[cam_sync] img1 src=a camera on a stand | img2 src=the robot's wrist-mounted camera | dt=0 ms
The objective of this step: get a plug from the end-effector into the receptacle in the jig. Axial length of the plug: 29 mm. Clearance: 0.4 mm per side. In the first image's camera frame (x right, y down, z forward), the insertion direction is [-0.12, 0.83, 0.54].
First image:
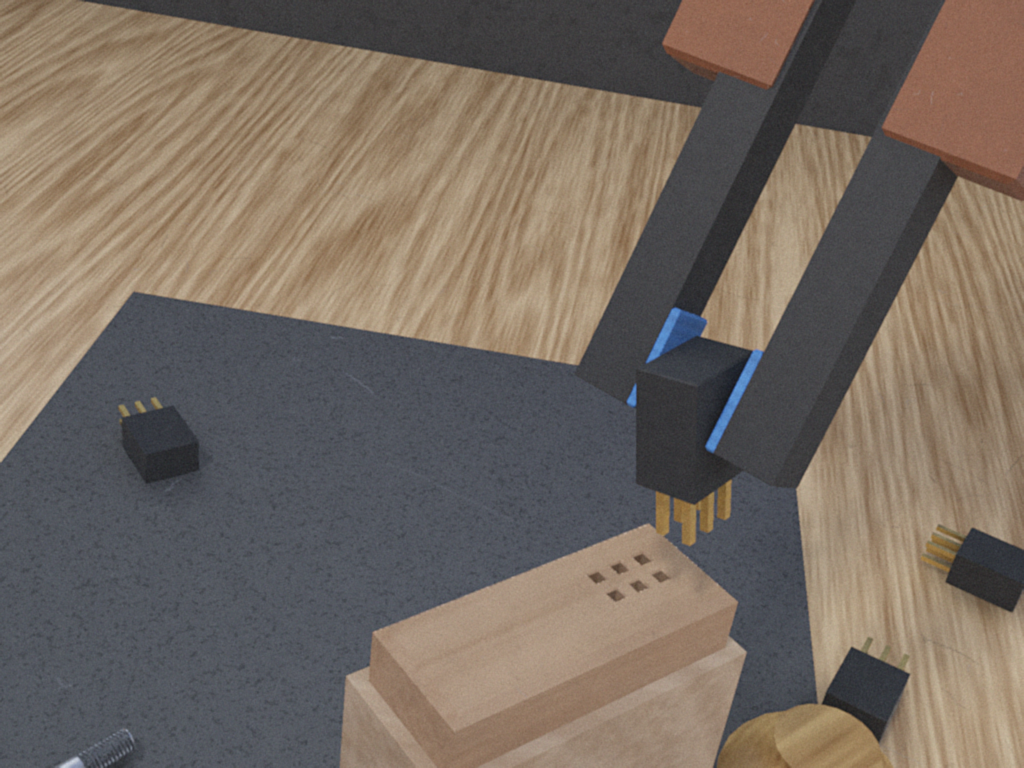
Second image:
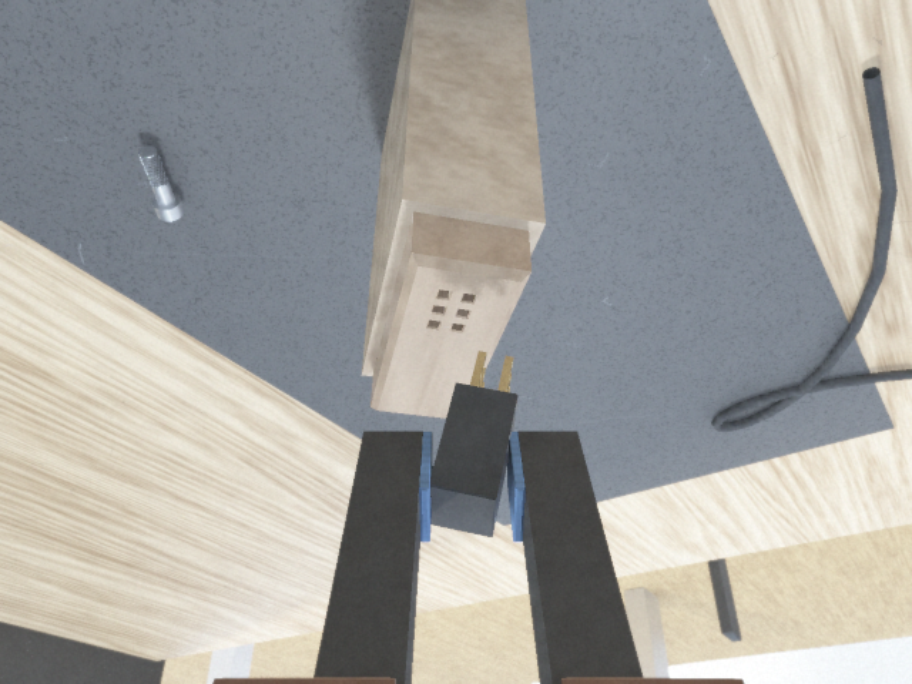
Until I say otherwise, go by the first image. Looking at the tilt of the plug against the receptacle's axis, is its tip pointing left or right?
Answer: Right
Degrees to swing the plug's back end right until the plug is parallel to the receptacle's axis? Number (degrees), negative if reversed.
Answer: 11
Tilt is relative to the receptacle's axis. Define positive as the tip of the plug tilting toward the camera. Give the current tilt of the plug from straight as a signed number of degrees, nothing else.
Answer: 6
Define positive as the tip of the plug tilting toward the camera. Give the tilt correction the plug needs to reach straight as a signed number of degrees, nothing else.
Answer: -6
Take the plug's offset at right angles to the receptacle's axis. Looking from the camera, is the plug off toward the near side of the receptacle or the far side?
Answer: Near side
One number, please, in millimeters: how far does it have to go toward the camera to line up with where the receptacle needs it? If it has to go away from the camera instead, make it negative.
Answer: -2.3 mm
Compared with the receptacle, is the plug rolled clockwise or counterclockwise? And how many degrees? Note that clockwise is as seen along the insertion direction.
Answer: 13° counterclockwise
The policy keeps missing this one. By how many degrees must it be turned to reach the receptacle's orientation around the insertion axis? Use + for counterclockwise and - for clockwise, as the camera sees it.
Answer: -13°
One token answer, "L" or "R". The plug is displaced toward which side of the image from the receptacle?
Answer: R
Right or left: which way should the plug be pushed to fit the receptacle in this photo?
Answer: It should be pushed to the left.
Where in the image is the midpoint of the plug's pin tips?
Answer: (693, 524)
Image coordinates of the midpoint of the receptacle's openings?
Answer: (629, 575)
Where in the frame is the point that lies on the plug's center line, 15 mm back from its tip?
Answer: (695, 442)
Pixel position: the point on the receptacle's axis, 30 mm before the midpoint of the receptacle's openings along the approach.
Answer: (660, 434)
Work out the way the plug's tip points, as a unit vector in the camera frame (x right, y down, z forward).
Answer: [0.04, 0.91, 0.41]
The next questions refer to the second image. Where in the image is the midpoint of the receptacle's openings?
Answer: (450, 312)
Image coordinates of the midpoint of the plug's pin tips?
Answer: (494, 371)
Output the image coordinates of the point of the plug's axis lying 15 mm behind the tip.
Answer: (478, 439)
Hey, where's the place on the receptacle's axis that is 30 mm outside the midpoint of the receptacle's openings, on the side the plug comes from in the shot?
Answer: (449, 442)
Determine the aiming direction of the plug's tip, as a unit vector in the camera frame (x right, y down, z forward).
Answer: [0.22, -0.79, 0.58]
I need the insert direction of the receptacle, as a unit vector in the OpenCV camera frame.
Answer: [0.00, -0.81, 0.58]
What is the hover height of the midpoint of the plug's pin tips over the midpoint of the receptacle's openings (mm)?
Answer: 15.8
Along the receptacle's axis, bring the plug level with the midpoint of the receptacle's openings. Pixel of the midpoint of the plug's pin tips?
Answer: (492, 306)
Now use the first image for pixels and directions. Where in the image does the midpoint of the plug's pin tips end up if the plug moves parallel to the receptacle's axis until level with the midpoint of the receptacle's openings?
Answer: (675, 596)
